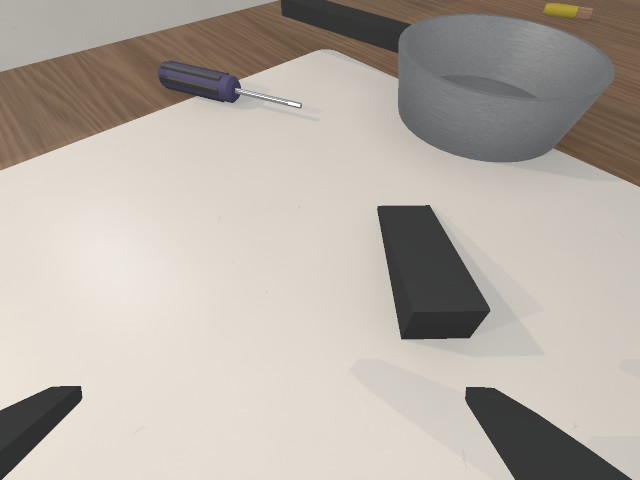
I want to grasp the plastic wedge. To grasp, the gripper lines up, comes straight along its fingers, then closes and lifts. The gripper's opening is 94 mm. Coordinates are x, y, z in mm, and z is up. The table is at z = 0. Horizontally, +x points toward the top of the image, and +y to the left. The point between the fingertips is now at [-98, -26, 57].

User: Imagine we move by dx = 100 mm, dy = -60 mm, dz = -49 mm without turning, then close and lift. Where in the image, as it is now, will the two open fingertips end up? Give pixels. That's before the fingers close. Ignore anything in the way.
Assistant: [322, 226] and [499, 227]

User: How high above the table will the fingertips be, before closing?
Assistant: 8 mm

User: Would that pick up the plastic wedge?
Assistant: Yes

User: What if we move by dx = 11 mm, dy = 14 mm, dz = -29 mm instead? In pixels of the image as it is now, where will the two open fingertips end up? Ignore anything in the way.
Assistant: [97, 384] and [384, 384]

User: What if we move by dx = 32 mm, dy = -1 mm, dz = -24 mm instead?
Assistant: [158, 318] and [423, 319]

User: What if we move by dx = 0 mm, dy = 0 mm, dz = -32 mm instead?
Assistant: [133, 424] and [432, 425]

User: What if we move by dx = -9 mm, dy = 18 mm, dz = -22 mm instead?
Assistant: [41, 452] and [383, 452]

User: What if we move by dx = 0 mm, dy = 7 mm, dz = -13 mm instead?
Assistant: [78, 406] and [424, 407]

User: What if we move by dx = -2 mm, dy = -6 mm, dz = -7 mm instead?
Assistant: [117, 411] and [483, 412]

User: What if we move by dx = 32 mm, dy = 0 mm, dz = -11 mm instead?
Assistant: [141, 300] and [428, 301]

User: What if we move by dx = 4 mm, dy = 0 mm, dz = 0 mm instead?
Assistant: [89, 373] and [460, 374]
